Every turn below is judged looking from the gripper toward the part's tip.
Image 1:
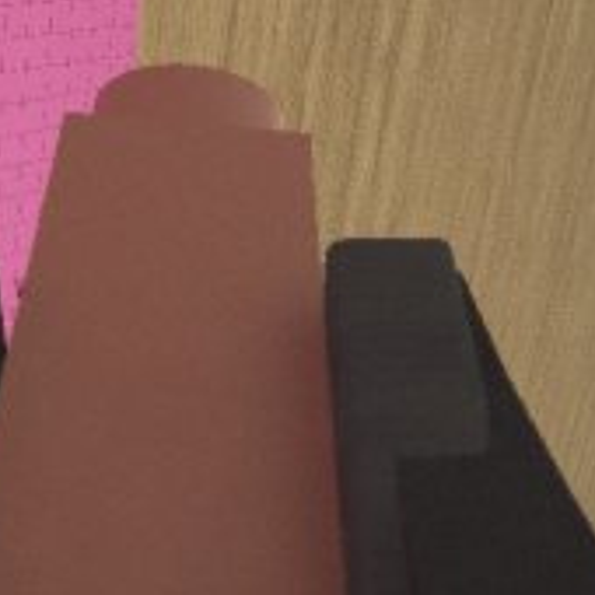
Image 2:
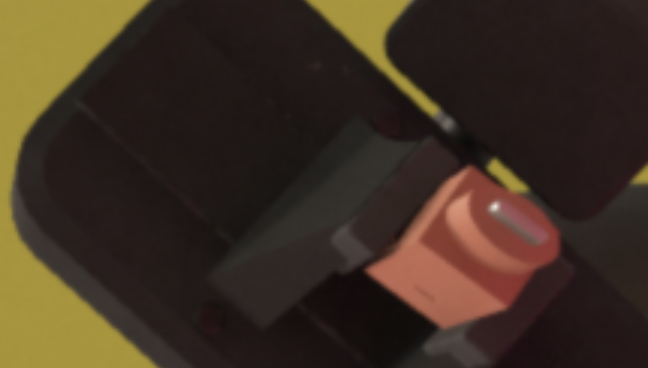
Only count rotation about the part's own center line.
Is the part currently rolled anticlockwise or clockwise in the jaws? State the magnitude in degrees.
6° clockwise
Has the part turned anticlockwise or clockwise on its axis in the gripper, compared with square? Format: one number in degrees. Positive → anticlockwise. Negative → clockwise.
-6
